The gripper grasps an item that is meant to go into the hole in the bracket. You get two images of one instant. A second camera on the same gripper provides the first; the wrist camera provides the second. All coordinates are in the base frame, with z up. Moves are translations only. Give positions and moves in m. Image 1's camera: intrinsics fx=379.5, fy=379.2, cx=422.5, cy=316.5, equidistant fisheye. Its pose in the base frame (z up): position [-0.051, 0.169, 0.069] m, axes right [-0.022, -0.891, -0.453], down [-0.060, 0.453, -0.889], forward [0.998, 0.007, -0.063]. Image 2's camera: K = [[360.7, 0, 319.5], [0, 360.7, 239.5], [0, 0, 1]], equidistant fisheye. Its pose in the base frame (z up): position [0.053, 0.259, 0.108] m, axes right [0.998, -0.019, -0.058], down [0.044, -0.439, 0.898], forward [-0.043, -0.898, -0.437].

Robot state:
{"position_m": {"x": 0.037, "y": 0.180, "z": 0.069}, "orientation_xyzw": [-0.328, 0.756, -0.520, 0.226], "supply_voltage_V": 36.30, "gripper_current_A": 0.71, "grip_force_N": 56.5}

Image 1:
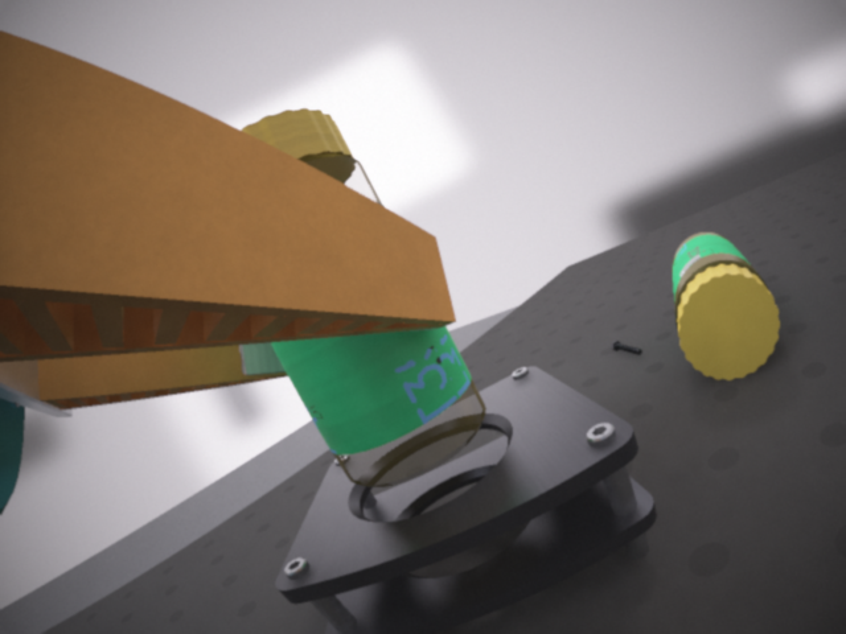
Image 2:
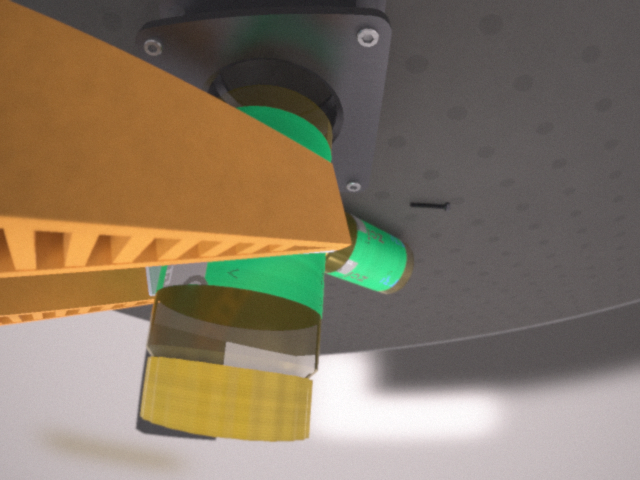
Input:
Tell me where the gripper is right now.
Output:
{"x": 0.037, "y": 0.180, "z": 0.069}
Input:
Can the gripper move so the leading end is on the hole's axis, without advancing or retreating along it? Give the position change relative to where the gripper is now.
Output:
{"x": -0.001, "y": 0.000, "z": 0.000}
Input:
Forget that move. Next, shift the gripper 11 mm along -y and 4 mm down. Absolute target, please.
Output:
{"x": 0.037, "y": 0.169, "z": 0.065}
